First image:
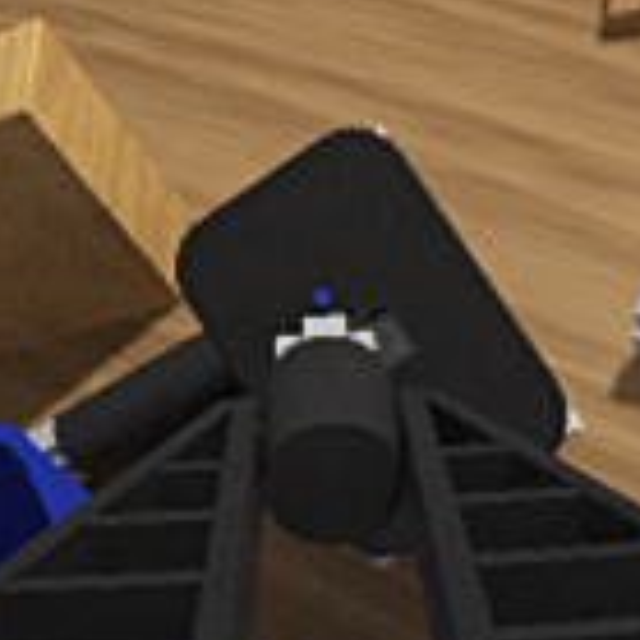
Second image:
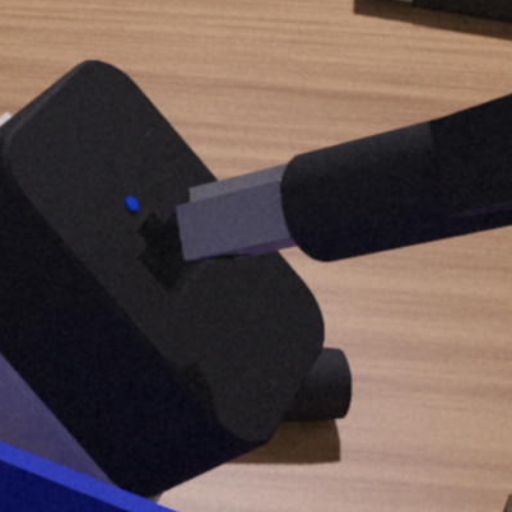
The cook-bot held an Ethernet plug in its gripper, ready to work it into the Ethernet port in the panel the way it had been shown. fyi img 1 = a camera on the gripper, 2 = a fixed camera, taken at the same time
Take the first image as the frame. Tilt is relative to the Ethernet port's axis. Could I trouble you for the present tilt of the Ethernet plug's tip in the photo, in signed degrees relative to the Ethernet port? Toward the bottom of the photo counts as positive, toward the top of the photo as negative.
-14.6°
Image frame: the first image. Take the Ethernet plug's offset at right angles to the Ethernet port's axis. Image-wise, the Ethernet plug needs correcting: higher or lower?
Higher
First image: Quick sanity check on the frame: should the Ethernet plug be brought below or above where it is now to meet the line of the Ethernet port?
Above
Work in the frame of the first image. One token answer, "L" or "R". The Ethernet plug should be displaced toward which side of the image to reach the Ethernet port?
R
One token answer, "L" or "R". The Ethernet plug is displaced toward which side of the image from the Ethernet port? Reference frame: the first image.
L
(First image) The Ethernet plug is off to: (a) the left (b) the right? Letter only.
a
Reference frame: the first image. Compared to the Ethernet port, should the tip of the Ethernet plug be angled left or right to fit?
Right.
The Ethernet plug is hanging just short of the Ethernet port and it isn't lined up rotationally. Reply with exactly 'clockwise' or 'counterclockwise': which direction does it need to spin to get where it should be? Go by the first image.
counterclockwise
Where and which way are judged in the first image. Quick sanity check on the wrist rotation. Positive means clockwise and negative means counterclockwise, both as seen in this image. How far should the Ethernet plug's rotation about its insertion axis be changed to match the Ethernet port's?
-31.0°
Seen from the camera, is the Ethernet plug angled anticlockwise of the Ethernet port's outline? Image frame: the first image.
No
